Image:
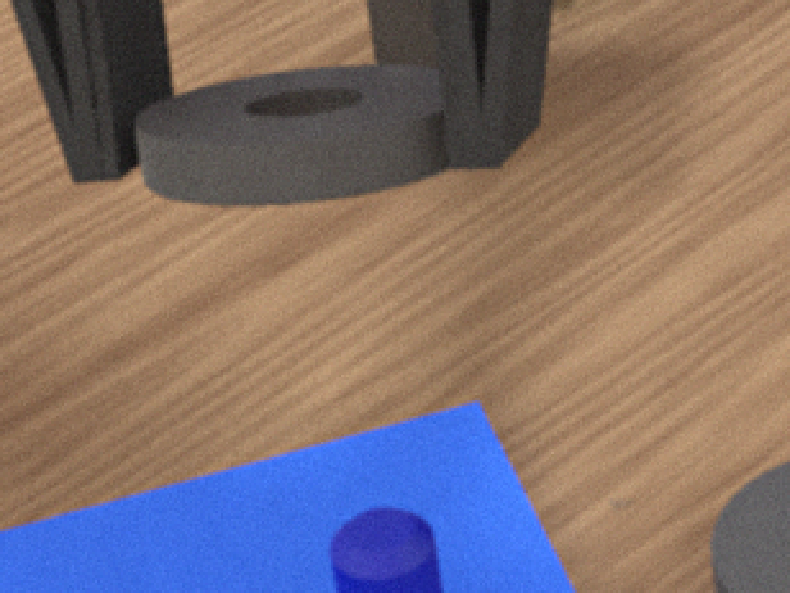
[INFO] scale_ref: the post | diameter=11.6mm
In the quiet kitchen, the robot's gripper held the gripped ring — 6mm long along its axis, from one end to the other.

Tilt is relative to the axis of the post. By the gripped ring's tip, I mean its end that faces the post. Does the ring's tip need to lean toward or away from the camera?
It needs to lean away from the camera.
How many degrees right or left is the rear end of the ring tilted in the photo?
3° right.
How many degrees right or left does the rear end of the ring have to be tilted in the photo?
3° left.
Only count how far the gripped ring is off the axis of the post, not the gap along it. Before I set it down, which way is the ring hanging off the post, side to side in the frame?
Left
